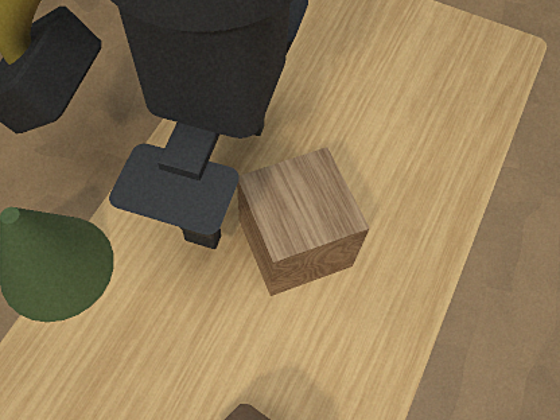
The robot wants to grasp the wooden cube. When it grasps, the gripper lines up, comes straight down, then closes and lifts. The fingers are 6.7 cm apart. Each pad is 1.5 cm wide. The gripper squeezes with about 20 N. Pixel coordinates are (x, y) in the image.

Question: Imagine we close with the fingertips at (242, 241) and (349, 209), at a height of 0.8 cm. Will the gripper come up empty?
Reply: No
